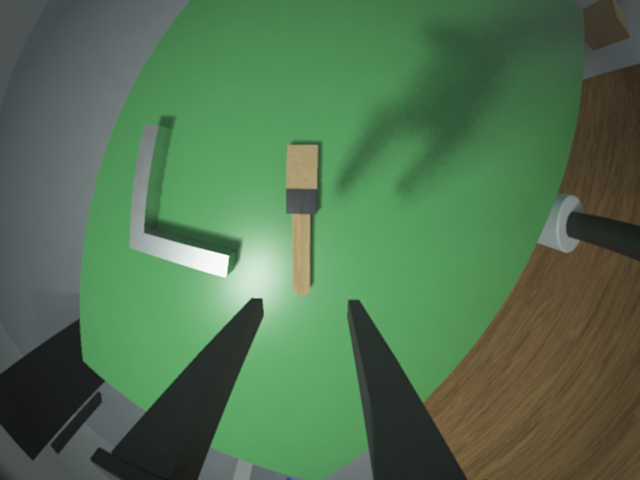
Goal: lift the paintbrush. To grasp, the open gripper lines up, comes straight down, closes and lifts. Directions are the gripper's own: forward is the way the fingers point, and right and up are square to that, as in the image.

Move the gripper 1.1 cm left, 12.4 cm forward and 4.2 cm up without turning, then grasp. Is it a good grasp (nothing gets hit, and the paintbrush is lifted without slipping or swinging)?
Yes
